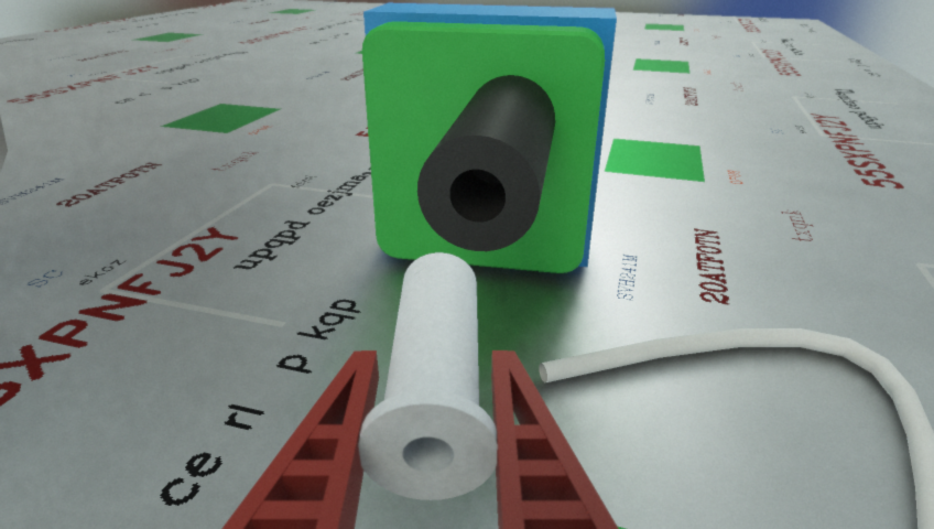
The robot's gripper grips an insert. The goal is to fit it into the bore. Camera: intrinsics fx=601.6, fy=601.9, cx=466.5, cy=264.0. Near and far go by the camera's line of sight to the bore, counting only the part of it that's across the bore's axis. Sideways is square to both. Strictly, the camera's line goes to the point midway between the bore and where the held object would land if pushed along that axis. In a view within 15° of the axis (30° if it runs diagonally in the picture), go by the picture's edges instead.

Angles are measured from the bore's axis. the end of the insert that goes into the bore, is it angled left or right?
left
